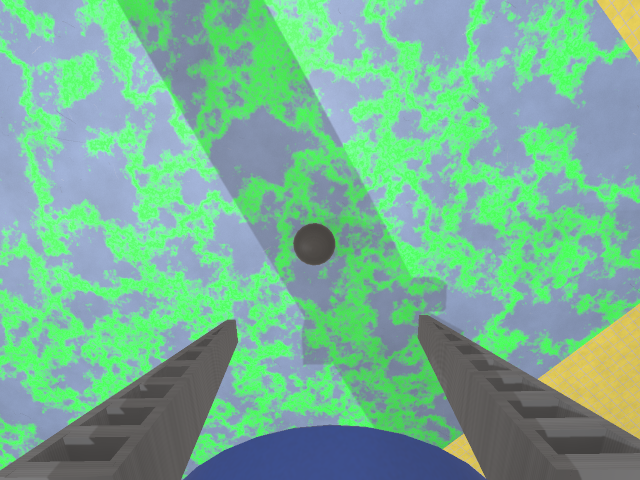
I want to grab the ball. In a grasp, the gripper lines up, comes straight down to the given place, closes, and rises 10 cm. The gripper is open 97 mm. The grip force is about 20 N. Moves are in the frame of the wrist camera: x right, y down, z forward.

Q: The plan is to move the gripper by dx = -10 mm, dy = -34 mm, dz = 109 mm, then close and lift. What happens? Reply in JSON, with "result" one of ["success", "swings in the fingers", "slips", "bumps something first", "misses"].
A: {"result": "slips"}
